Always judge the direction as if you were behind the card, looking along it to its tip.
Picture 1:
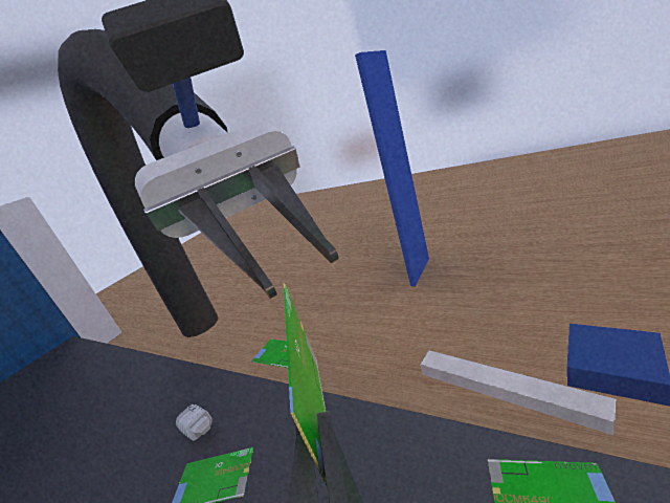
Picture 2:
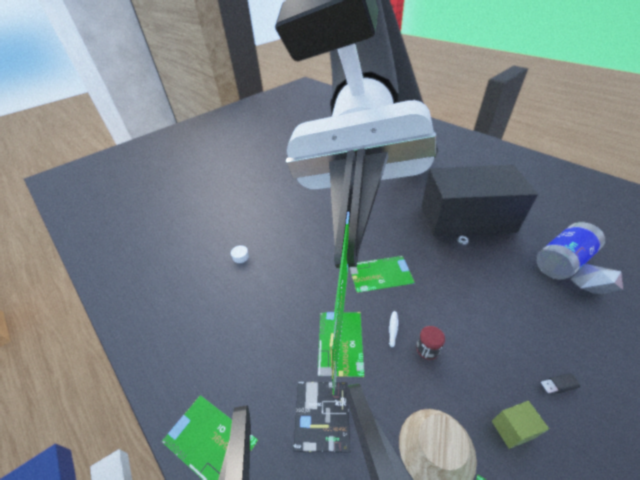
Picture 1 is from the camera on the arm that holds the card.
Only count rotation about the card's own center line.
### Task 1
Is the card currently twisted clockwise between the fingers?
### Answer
no
